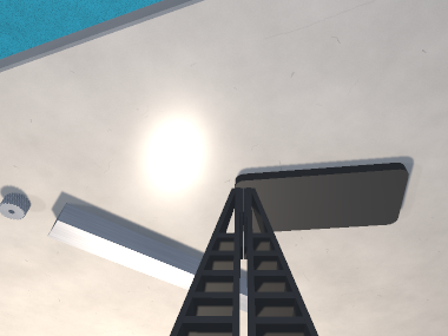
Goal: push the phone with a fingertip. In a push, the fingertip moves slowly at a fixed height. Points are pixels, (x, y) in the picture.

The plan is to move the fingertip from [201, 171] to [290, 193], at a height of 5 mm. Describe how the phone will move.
It slides along with almost no turn.
